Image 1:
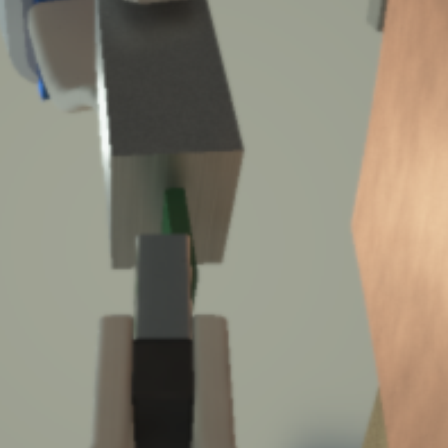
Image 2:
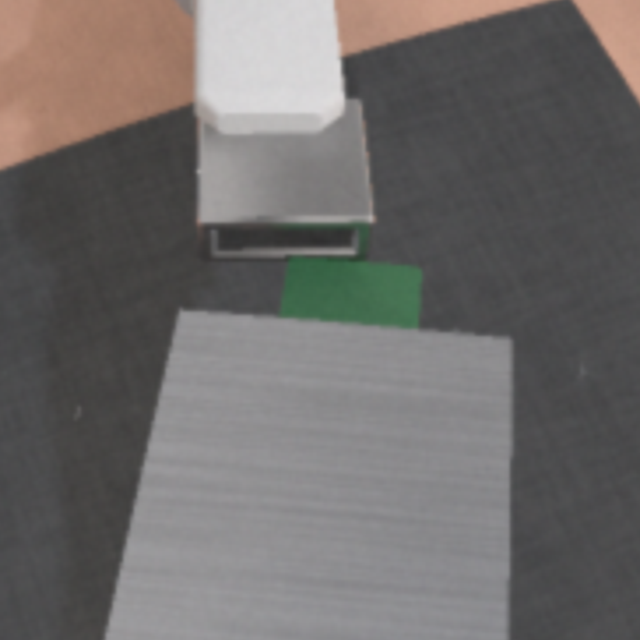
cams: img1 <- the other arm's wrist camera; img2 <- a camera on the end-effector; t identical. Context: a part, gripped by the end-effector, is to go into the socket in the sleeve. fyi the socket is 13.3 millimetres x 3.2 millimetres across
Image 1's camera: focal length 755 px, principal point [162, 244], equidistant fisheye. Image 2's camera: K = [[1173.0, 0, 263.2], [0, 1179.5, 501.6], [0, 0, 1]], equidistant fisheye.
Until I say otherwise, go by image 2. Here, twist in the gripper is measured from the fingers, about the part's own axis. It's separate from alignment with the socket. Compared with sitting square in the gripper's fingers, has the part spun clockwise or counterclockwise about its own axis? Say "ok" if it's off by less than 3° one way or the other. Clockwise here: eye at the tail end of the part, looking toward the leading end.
ok
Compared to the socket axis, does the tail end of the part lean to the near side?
Yes
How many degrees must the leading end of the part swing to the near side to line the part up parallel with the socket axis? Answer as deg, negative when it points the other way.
7
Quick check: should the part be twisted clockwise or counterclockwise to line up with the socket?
clockwise
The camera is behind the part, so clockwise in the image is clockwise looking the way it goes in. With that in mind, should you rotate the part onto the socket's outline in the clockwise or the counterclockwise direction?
Rotate it in the clockwise direction.
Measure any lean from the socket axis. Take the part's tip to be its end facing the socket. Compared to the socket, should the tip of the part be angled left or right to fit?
Left.
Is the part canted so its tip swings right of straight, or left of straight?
Right
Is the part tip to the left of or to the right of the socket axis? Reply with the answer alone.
Right
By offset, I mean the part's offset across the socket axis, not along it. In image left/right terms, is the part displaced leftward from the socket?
No
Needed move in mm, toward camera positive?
3.7 mm
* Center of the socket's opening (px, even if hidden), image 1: [162, 276]
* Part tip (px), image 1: [184, 302]
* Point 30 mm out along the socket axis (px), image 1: [162, 137]
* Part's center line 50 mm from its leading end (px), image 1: [150, 65]
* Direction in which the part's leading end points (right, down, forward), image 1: [0.11, 0.81, -0.57]
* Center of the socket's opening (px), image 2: [285, 242]
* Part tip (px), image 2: [355, 271]
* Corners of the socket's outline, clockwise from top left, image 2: [216, 232], [355, 230], [353, 252], [216, 253]
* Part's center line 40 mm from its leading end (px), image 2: [312, 638]
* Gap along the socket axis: 1.2 mm
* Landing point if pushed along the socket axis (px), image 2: [354, 261]
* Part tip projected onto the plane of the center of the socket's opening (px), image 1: [184, 309]
